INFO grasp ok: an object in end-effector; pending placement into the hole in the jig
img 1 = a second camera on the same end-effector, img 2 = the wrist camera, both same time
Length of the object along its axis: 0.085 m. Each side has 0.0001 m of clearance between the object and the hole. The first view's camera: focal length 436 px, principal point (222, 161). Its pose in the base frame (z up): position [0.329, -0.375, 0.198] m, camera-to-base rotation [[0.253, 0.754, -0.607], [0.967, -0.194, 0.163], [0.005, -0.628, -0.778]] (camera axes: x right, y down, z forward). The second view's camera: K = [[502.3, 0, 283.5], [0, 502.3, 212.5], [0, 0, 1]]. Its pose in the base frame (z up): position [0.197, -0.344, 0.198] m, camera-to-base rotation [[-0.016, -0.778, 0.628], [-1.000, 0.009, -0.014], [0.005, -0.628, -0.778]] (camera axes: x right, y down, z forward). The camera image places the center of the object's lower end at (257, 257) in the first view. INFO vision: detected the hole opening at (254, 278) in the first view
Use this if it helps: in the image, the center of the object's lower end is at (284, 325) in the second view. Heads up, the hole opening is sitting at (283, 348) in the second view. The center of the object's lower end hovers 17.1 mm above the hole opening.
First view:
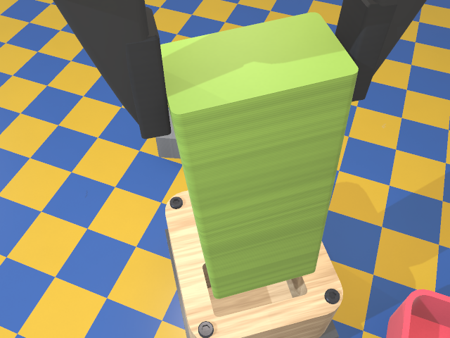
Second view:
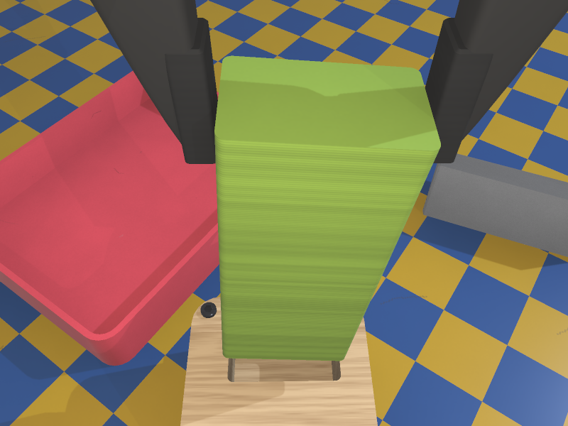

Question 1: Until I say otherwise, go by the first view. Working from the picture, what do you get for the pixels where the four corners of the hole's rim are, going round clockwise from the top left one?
(201, 263), (288, 243), (308, 293), (214, 318)
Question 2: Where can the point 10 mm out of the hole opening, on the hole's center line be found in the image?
(255, 266)
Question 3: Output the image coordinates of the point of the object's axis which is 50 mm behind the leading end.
(254, 169)
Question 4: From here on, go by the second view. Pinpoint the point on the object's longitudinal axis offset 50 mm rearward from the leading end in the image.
(302, 226)
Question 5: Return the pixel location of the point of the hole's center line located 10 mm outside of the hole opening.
(284, 335)
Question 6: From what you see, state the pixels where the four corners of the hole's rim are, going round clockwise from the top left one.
(230, 319), (335, 318), (341, 380), (227, 382)
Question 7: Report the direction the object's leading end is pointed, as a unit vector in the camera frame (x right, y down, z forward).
[-0.08, 0.61, 0.79]
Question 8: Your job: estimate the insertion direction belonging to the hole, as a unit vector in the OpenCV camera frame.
[0.00, 0.63, 0.78]
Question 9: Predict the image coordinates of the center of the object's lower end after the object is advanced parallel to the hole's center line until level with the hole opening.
(283, 349)
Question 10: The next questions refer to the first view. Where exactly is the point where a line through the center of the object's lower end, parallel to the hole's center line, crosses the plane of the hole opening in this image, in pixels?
(253, 278)
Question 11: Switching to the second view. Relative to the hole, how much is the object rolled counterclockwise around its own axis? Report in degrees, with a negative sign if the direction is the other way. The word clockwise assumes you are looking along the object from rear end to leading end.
0
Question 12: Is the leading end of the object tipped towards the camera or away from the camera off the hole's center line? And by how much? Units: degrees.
Away, 1°
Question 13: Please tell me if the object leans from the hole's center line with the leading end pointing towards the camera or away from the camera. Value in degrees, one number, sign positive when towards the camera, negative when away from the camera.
-1
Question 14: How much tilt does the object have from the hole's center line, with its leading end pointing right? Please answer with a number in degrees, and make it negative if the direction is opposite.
-4
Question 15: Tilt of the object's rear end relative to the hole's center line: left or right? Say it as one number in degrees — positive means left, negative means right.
-4
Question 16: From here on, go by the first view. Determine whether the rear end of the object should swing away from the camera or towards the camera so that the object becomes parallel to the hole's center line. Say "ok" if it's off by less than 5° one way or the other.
ok
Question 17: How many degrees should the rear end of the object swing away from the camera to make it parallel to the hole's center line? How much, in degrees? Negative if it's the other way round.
+1
